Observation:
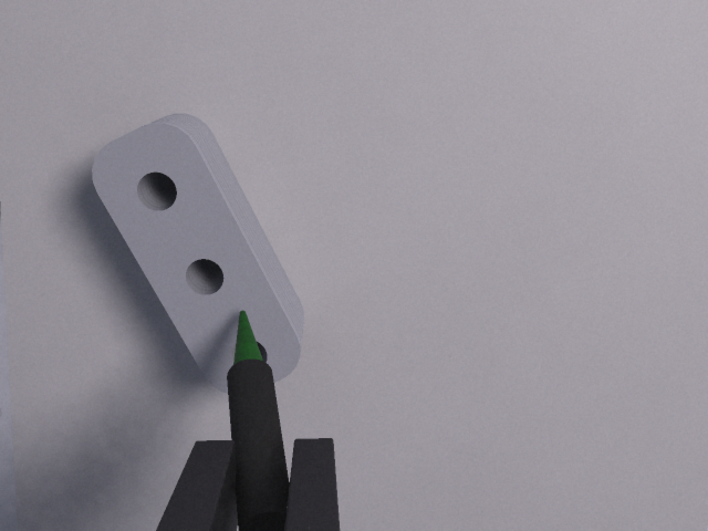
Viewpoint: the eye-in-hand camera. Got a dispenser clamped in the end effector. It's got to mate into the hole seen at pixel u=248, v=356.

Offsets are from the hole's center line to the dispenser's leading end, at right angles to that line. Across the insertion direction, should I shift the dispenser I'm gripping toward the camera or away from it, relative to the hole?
I should shift it away from the camera.
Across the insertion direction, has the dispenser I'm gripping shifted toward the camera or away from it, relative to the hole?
It has shifted toward the camera.
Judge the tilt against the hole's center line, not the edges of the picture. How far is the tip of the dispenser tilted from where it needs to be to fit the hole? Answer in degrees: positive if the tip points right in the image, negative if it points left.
-15.1°
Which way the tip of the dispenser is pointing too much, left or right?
It points too much to the left.
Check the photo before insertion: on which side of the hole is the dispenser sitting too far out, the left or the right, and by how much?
The left, 6 mm
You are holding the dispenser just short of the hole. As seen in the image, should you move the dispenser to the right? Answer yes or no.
Yes
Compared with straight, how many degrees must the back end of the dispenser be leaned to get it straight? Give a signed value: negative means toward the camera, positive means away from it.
-13.7°
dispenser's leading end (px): [242, 312]
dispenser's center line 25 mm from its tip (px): [248, 363]
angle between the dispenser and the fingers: 21.1°
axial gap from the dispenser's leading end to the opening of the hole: 4 mm
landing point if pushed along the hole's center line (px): [244, 308]
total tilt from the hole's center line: 20.2°
